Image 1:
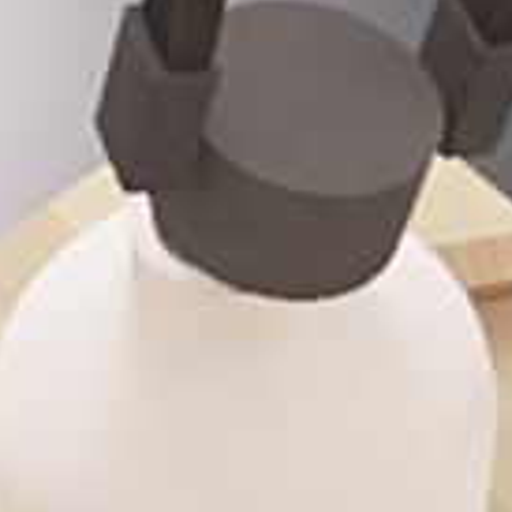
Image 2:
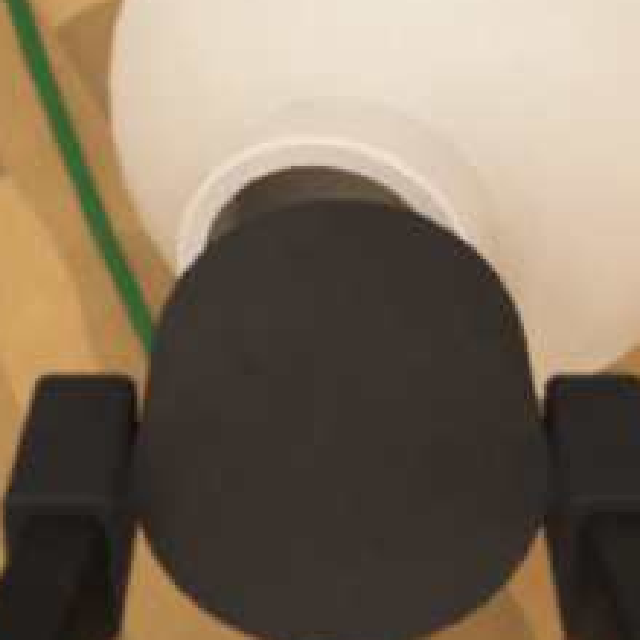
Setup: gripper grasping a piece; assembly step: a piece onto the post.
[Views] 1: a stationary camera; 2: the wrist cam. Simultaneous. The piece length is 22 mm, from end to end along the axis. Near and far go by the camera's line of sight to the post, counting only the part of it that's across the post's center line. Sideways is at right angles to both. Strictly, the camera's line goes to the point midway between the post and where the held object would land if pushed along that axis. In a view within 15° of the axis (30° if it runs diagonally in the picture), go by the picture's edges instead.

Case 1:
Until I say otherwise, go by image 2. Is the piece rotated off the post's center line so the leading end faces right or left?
Left
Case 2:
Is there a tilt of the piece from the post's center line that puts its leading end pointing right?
No
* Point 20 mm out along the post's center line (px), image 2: [274, 375]
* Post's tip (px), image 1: [241, 206]
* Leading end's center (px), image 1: [275, 200]
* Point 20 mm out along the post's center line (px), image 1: [240, 118]
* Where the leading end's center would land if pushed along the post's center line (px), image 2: [355, 338]
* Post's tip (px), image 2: [325, 284]
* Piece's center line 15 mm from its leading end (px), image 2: [341, 445]
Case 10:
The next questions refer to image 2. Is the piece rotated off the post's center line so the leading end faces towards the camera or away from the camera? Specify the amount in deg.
7 degrees away
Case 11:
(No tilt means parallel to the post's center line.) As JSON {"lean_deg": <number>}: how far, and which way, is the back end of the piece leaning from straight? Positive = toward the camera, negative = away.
{"lean_deg": 7}
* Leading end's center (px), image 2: [339, 370]
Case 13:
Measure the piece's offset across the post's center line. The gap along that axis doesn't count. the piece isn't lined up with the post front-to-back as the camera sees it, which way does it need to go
forward, toward the camera
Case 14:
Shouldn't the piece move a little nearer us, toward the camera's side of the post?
Yes
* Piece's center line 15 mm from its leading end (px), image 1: [300, 128]
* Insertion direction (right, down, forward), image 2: [0.22, -0.42, 0.88]
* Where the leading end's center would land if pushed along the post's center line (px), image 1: [275, 230]
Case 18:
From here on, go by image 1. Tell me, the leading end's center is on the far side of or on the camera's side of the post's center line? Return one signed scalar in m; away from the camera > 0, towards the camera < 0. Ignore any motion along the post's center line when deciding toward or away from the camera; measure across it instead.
-0.0046
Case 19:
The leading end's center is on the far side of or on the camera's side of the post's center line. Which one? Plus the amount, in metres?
0.0046 m to the camera's side
